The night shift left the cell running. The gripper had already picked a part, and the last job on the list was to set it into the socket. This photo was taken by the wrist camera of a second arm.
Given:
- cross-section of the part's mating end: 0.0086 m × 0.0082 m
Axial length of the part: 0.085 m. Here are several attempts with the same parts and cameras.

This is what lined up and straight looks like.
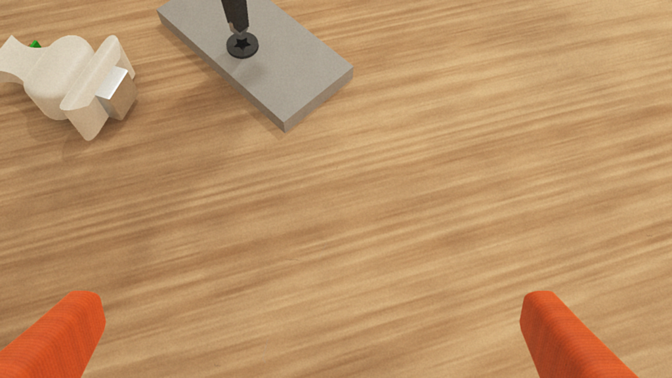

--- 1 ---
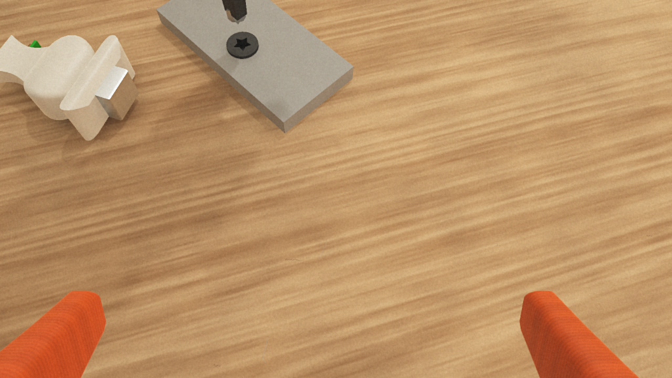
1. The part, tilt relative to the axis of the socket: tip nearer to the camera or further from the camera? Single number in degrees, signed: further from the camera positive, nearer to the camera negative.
0.0
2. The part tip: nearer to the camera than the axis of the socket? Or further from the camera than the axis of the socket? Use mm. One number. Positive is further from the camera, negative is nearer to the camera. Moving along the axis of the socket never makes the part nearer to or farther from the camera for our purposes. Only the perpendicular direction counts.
-0.1
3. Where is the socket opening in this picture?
(242, 43)
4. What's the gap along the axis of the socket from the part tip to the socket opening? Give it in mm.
16.3 mm

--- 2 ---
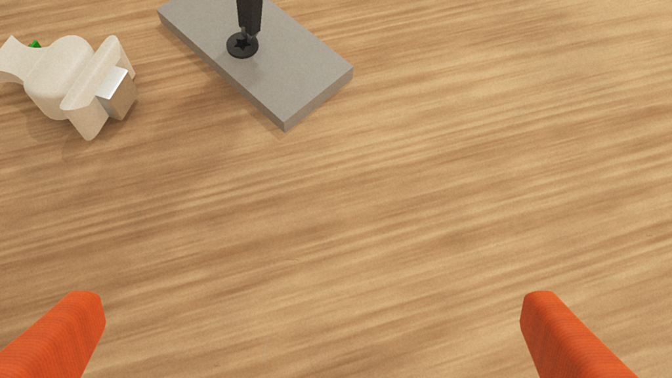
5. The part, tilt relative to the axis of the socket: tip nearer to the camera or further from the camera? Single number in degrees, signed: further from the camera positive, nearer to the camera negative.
-1.7
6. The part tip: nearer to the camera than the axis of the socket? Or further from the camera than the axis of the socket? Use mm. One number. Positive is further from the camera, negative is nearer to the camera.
2.6
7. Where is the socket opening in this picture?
(242, 43)
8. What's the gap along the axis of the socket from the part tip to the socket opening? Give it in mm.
1.7 mm

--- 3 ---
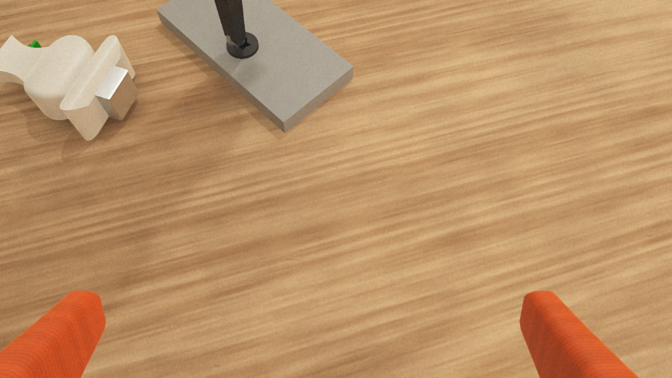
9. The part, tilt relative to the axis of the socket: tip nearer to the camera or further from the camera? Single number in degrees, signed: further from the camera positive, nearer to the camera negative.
0.2
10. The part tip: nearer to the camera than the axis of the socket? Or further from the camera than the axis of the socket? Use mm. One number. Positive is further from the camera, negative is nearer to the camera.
-1.9
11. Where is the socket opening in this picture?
(242, 43)
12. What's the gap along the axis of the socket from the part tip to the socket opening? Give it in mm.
2.5 mm
